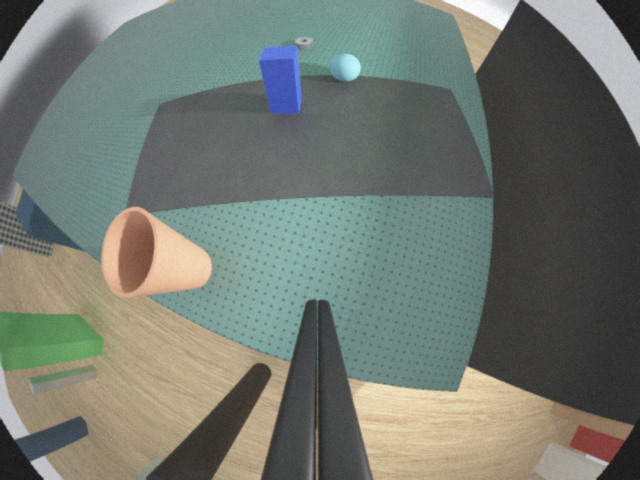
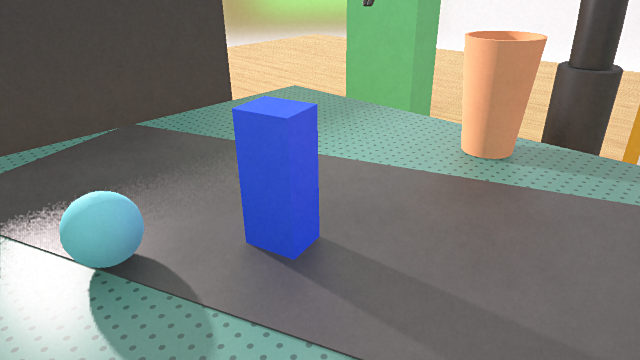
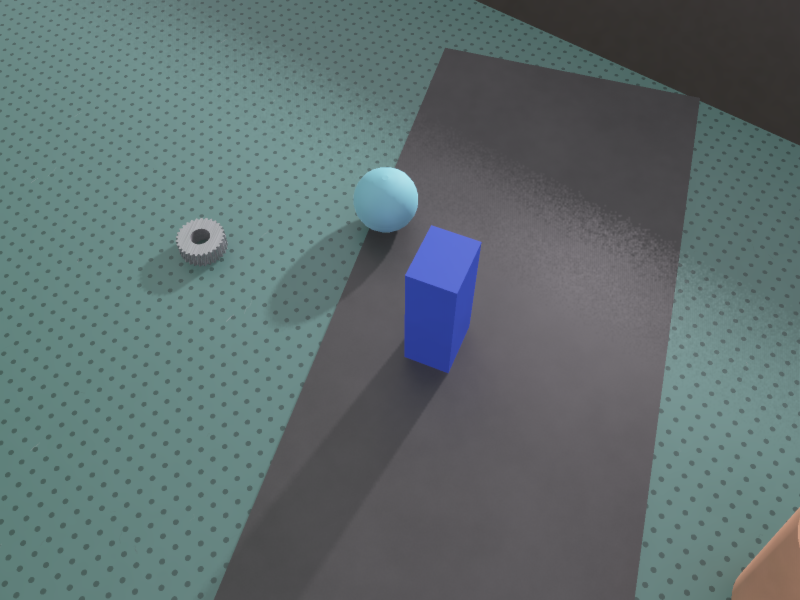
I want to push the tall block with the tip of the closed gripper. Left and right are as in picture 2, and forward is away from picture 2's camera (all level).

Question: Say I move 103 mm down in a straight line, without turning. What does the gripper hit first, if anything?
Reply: Nothing
